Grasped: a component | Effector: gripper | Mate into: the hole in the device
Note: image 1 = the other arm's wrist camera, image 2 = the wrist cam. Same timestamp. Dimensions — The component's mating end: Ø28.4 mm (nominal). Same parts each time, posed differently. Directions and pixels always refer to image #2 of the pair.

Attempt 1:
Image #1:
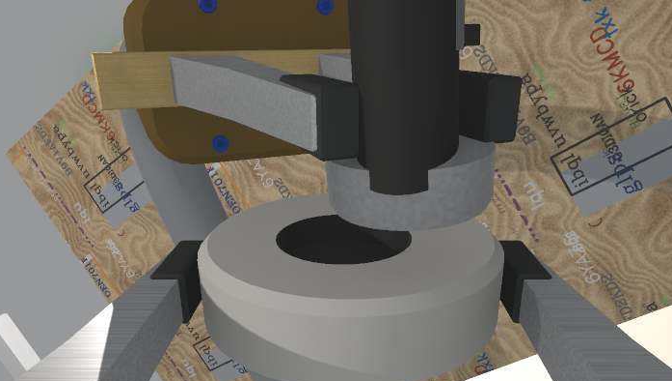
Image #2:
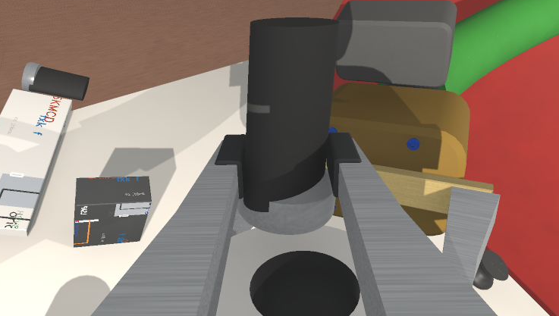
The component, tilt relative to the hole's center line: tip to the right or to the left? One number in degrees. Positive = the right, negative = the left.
-4.5
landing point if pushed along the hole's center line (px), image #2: (285, 242)

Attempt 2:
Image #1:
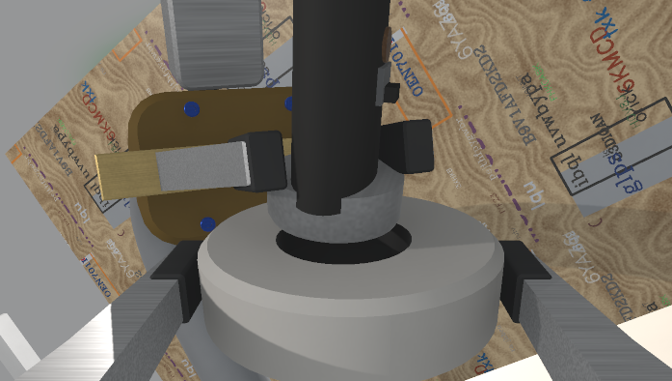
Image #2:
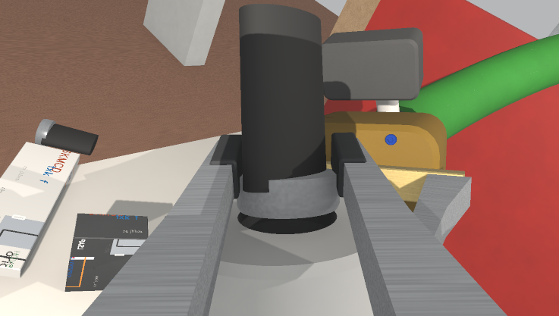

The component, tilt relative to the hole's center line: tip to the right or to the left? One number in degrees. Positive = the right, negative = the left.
0.7
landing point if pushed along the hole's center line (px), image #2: (288, 220)

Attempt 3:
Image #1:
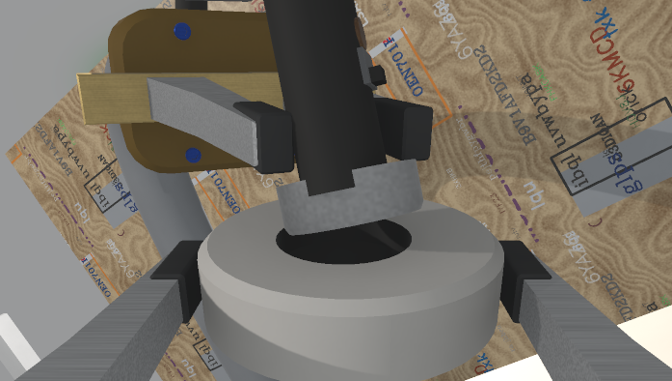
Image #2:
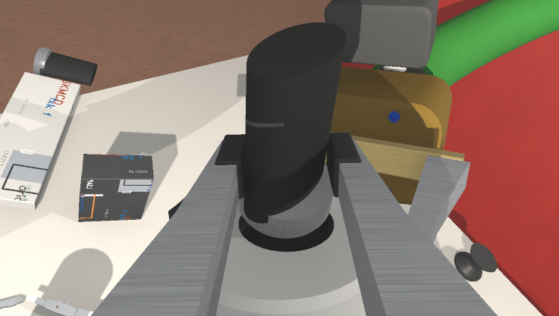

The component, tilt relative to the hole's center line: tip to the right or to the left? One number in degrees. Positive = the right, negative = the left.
-3.7
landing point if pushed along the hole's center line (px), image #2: (283, 214)

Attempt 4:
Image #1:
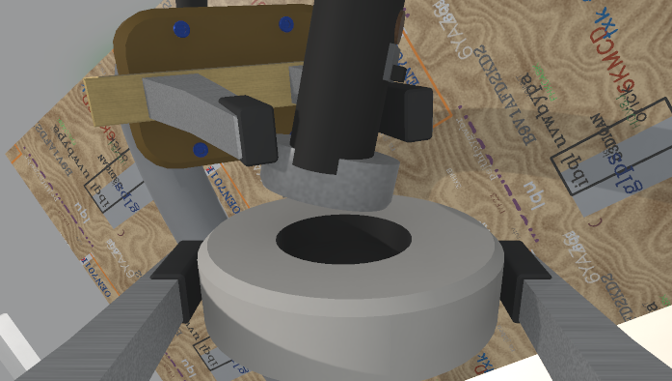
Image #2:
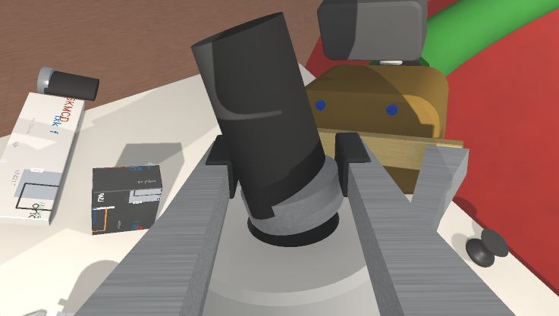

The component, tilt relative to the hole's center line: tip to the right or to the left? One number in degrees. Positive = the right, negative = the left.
12.5
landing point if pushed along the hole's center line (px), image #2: (299, 229)
